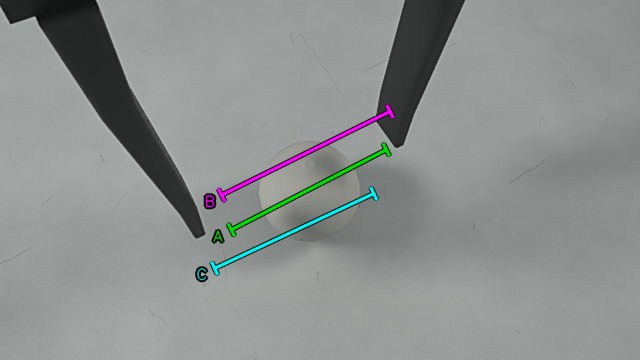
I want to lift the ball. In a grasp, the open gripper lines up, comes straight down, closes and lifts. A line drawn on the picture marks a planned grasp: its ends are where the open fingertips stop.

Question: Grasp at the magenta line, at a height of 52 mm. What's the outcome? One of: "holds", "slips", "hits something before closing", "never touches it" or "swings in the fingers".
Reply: never touches it
